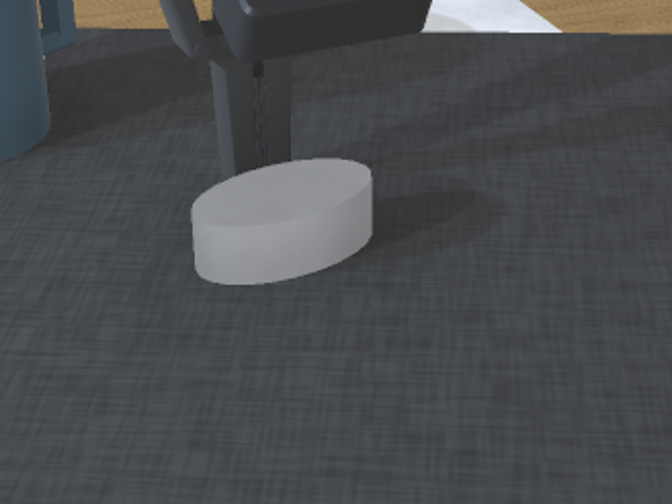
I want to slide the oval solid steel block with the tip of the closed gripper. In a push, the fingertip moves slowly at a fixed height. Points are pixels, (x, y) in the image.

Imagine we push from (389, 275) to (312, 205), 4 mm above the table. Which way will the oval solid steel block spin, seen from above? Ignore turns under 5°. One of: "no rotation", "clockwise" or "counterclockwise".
counterclockwise
